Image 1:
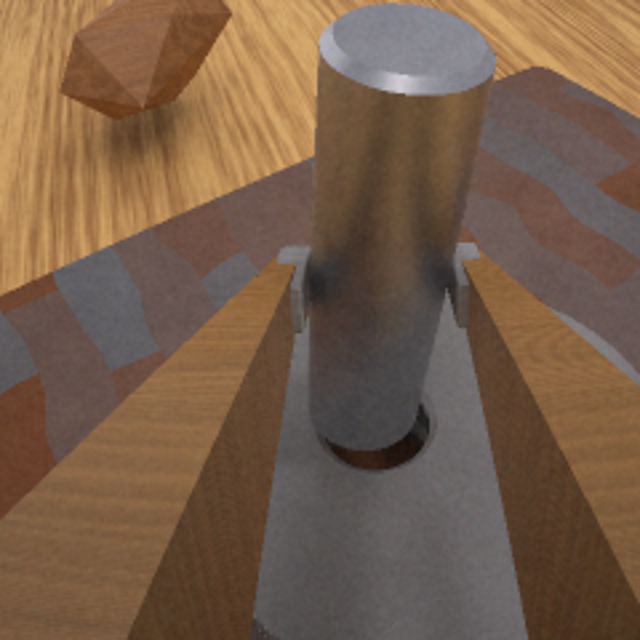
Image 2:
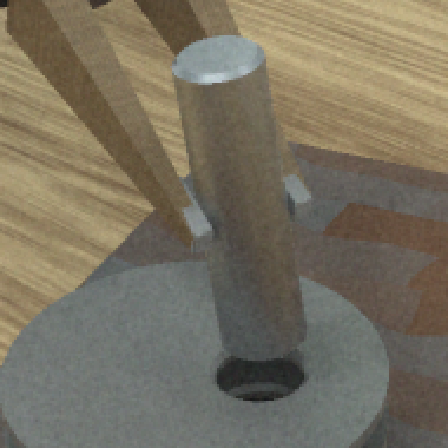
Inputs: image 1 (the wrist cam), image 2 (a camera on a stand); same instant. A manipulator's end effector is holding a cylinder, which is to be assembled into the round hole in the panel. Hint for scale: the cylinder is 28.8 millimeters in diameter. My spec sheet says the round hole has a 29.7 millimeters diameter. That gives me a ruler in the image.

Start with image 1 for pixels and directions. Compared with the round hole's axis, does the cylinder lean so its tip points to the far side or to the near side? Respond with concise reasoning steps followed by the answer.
If it were straight, the cylinder would be seen about 35° from end-on
It's seen about 33° from end-on
Its back end leans 35 - 33 = 2° to the near side, so its tip points to the far side
=> Far side

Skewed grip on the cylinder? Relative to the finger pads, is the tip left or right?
Left

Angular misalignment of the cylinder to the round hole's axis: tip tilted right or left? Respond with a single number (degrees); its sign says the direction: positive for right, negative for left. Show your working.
Tip at (362, 407)
50 mm back along its center line: (379, 278)
If it were straight, that would be at (353, 272)
The difference has a component of 24.8 px right
At about 4.75 px/mm, that's 24.8 / 4.75 = 5.2 mm
Its back end leans asin(5.2 / 50) = 6° that way, so its tip points left
=> -6
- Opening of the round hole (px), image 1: (376, 420)
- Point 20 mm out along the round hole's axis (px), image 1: (374, 377)
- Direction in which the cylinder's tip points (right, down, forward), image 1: [-0.08, 0.74, 0.67]
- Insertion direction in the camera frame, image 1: [0.02, 0.77, 0.64]
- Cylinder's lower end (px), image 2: (264, 338)
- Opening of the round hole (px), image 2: (259, 369)
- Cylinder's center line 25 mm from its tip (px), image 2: (254, 276)
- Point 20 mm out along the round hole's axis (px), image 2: (258, 319)
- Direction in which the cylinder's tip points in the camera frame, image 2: [0.15, 0.88, 0.44]
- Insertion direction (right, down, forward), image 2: [0.04, 0.90, 0.43]
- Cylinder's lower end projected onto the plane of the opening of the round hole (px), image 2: (265, 363)
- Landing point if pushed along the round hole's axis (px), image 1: (363, 427)
